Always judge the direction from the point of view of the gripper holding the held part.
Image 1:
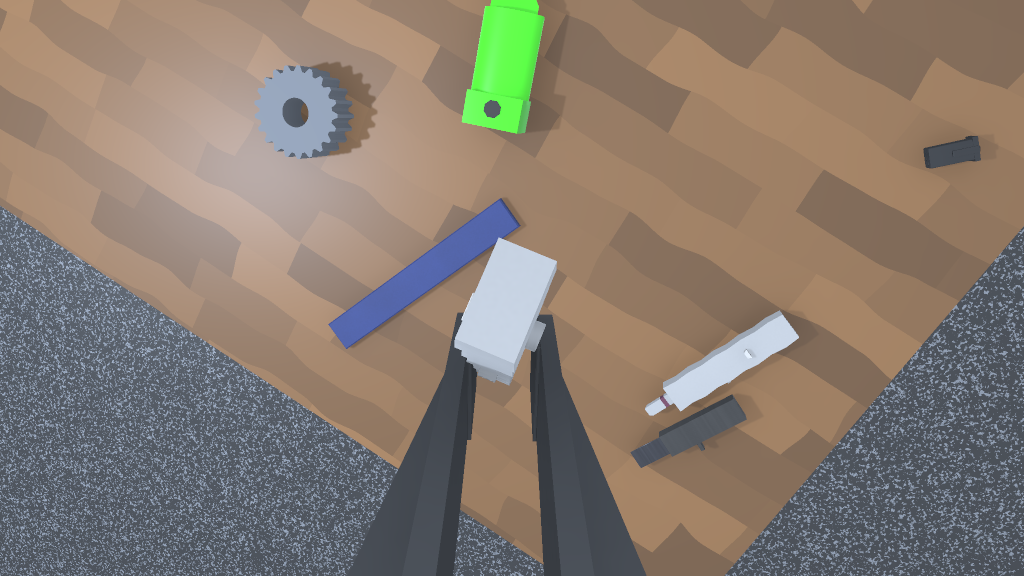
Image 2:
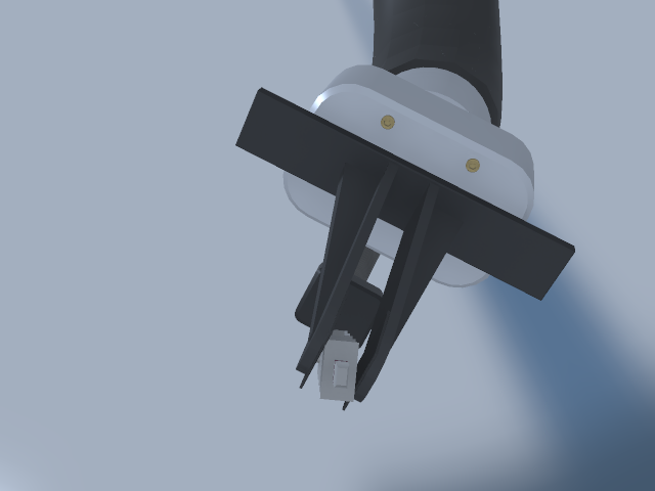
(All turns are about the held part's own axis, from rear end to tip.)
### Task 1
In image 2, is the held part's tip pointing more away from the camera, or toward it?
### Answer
Toward
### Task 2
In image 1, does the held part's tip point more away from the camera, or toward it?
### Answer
Away
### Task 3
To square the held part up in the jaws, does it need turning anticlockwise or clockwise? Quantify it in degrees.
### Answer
21° anticlockwise
